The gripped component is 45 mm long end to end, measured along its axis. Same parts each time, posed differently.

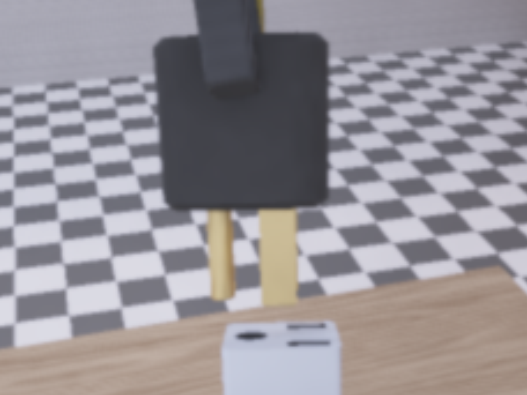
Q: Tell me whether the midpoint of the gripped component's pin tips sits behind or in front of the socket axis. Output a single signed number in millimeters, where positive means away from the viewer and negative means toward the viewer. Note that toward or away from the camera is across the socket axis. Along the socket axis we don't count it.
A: -1.7

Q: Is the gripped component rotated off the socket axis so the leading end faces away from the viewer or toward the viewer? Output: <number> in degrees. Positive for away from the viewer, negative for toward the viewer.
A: 0

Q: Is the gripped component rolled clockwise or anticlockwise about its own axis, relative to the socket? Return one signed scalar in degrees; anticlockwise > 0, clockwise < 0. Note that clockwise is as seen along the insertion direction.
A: -3
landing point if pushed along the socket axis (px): (255, 338)

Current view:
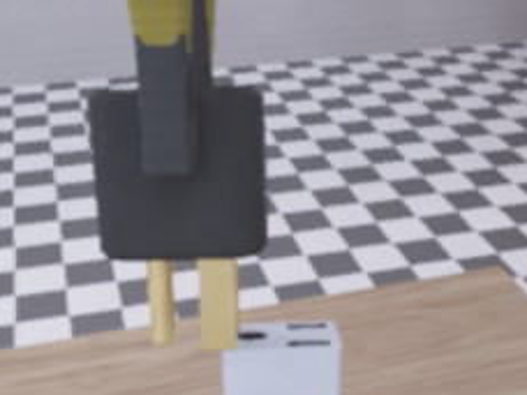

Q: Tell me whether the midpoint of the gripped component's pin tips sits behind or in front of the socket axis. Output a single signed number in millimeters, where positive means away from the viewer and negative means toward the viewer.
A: -3.1

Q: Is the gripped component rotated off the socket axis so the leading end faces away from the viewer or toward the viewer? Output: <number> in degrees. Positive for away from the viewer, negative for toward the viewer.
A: 0

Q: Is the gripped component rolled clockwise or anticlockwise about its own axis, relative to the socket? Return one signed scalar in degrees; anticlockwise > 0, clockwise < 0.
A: 0
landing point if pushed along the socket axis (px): (195, 342)

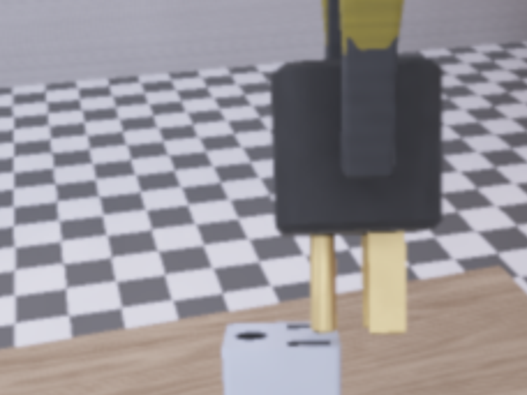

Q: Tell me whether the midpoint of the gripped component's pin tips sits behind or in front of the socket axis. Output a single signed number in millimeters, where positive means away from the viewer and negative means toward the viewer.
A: -6.1

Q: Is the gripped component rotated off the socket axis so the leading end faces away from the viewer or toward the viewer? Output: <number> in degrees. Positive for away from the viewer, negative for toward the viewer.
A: -10

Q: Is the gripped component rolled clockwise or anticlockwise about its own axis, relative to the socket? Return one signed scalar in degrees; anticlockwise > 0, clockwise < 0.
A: -1
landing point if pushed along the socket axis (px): (355, 342)

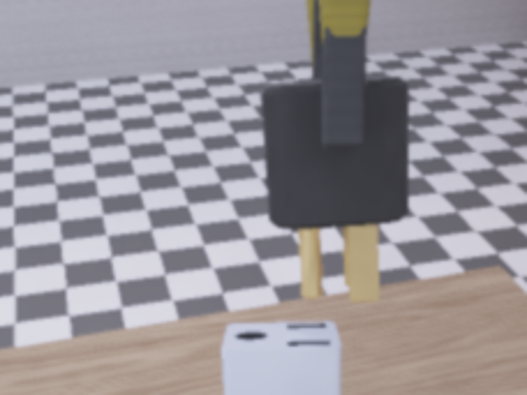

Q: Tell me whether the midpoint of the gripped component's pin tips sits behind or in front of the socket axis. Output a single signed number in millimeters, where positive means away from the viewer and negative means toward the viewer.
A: 25.4

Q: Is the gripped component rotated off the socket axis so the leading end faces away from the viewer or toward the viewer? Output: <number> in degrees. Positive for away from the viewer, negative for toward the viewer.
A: 4

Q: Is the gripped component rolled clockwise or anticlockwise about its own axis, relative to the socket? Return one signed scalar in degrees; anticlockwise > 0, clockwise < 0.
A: 0
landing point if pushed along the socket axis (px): (338, 304)

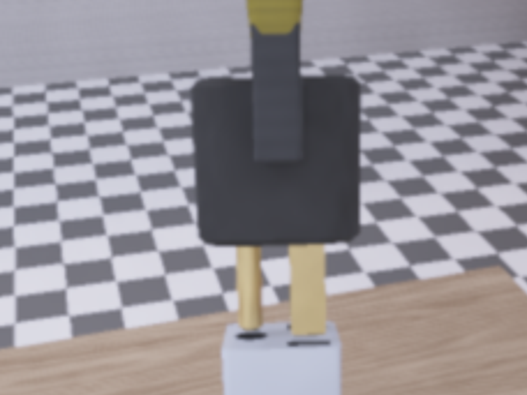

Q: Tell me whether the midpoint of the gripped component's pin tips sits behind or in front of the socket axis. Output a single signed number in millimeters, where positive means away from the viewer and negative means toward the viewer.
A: 0.0

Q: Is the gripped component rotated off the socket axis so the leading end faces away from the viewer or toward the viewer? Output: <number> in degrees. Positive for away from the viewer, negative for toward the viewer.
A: 0

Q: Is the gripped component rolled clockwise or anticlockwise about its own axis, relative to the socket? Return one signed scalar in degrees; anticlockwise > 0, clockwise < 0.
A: 0
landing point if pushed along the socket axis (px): (281, 335)

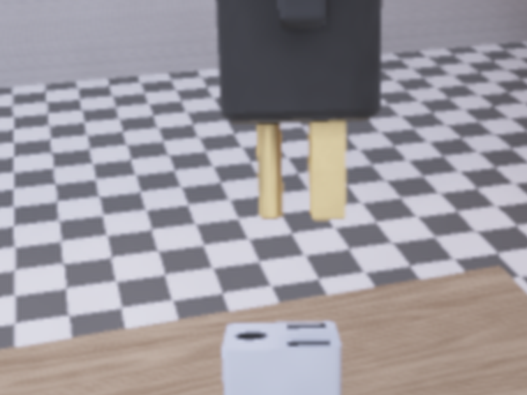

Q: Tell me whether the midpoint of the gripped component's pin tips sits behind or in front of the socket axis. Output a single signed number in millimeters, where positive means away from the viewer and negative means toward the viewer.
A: 8.2

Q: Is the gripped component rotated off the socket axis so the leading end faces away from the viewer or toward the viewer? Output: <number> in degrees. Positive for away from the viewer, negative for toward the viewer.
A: -2

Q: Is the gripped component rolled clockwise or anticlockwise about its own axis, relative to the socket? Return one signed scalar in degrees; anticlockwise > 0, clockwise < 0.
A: 0
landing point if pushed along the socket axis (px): (302, 324)
